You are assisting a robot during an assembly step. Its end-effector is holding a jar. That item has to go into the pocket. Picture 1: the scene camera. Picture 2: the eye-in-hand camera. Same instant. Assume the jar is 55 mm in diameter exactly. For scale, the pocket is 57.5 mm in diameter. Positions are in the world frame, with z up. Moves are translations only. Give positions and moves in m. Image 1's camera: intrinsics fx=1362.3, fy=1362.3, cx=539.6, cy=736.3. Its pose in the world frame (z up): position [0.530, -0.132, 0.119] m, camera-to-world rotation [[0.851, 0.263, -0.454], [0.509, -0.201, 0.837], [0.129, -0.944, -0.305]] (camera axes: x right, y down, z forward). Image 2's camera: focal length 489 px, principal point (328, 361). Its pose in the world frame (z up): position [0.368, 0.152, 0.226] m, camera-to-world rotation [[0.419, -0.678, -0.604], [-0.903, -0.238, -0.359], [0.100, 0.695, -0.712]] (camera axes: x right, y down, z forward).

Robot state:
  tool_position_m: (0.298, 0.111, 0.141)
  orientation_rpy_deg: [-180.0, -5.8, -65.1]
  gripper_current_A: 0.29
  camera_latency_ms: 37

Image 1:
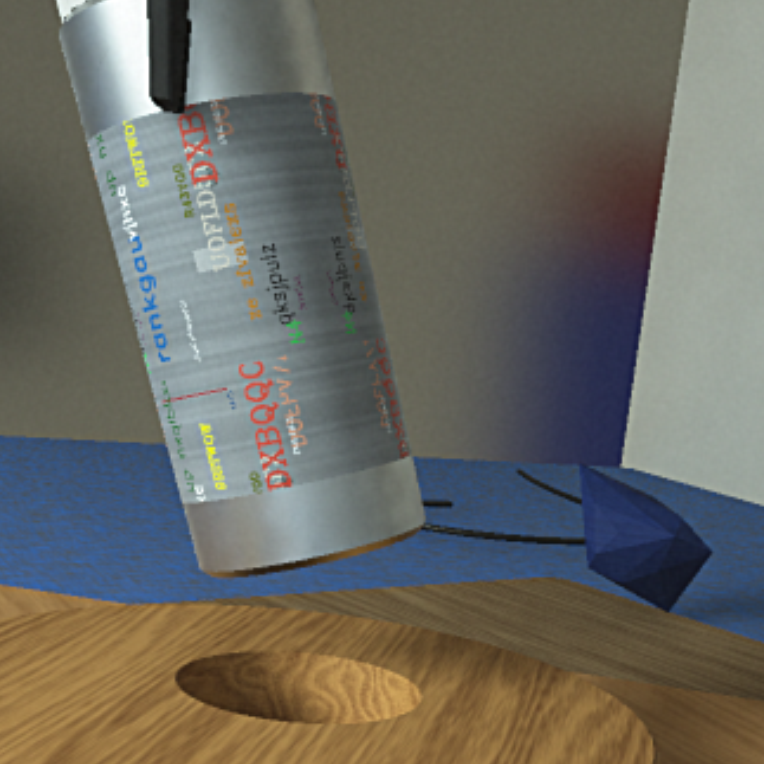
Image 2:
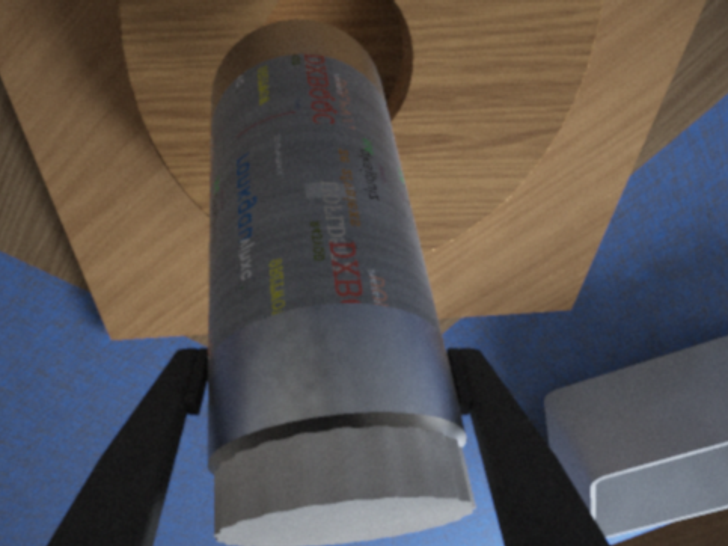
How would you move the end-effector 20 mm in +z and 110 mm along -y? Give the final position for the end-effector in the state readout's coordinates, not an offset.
(0.298, 0.001, 0.161)
